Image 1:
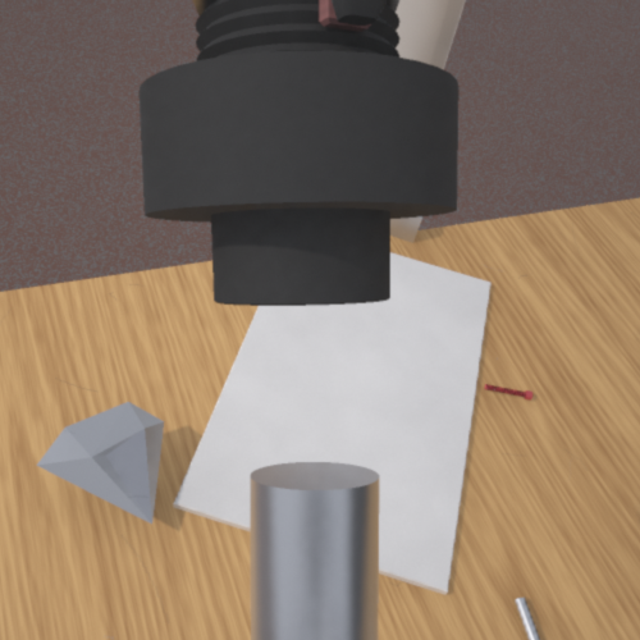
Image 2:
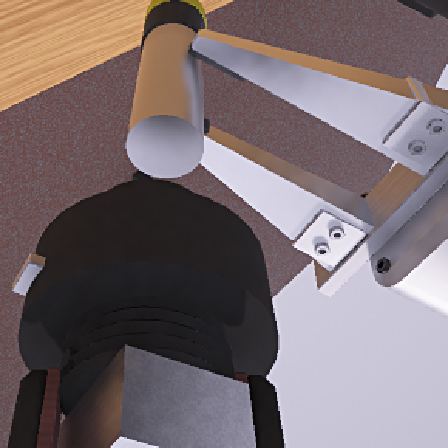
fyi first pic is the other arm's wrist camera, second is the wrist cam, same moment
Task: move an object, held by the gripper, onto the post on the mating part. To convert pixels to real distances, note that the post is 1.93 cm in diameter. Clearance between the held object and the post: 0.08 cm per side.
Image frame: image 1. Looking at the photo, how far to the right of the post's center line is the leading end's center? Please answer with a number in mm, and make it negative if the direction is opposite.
-2

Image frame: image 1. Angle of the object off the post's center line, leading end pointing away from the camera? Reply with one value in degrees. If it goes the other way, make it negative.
+4

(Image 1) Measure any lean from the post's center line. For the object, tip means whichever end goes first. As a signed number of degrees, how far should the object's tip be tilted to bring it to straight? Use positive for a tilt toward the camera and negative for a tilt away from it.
+4°

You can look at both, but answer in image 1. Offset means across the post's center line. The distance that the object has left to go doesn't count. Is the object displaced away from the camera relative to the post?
Yes

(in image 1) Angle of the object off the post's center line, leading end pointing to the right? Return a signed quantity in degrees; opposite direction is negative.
+1

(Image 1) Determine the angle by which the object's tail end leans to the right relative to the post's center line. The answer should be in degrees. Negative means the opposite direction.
-1
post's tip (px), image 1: [314, 474]
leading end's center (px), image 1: [302, 300]
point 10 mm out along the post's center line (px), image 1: [314, 408]
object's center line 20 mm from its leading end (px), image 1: [299, 162]
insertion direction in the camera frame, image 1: [0.00, 1.00, 0.06]
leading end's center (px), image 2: [149, 224]
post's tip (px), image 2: [164, 147]
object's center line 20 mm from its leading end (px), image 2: [148, 304]
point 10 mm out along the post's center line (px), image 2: [162, 173]
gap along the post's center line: 26 mm
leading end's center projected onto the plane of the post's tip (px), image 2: [157, 151]
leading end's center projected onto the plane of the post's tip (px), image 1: [301, 473]

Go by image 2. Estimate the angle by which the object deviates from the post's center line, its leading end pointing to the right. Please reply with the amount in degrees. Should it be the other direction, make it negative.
-4

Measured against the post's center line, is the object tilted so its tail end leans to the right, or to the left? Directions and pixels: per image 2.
right
